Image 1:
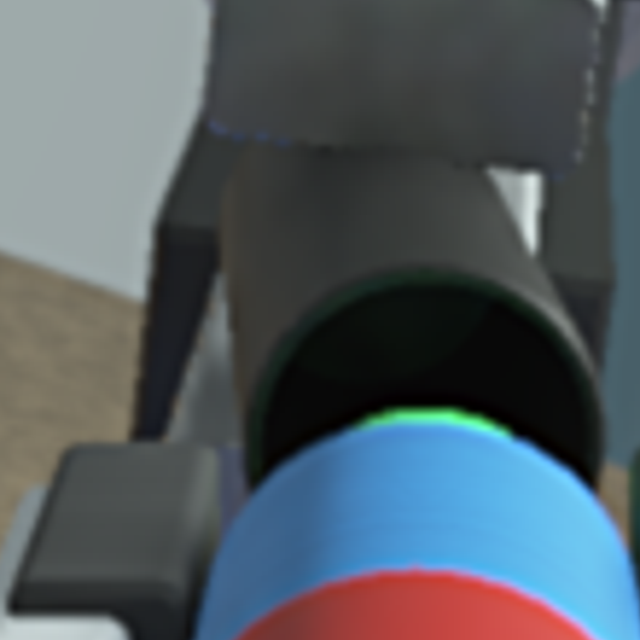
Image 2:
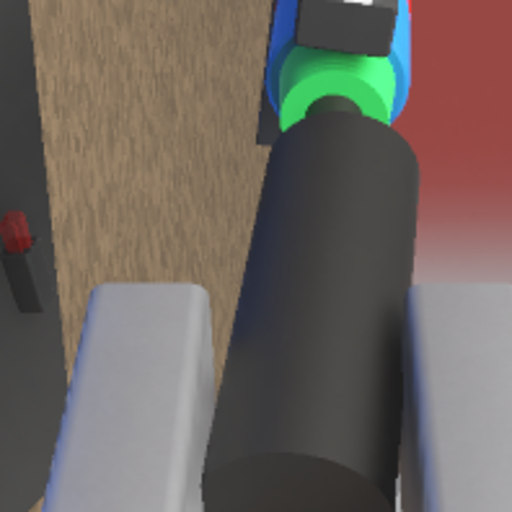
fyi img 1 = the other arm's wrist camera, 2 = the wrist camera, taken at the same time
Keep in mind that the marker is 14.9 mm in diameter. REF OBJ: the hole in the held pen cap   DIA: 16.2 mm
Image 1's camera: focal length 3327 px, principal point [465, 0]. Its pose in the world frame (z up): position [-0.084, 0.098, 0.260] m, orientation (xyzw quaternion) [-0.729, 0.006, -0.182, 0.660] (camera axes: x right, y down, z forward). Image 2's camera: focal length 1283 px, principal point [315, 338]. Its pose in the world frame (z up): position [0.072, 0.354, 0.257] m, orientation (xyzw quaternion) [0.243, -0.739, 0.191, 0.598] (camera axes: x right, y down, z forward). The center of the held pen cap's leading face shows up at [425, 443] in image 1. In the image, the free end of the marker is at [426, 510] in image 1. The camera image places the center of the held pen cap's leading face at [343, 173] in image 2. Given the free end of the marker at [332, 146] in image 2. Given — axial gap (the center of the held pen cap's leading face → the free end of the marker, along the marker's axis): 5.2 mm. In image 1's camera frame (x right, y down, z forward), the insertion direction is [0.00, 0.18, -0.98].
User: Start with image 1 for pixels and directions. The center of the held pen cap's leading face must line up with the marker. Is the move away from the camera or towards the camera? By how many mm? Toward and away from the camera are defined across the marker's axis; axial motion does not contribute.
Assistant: away, 1.6 mm
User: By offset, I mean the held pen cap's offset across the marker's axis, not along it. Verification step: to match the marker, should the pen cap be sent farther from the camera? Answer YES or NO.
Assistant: YES
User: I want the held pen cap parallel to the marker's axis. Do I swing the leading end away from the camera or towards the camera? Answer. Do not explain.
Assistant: away
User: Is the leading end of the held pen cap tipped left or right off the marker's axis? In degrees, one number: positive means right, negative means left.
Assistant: 5
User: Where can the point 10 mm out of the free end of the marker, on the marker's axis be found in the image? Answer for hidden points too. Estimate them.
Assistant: [428, 444]
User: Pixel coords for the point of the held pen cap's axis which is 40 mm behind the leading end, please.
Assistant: [370, 262]
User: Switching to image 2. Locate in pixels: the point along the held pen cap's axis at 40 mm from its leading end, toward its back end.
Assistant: [306, 433]
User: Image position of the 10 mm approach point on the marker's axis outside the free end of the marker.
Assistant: [328, 193]
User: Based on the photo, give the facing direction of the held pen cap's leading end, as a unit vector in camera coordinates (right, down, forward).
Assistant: [0.10, -0.71, 0.69]
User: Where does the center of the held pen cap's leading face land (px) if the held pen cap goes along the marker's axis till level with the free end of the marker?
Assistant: [345, 149]
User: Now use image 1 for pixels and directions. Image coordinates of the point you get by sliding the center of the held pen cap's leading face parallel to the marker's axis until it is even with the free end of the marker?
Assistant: [424, 478]
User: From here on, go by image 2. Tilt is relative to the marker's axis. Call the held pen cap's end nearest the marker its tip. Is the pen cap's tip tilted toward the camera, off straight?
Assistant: Yes.
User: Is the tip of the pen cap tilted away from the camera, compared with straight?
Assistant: No
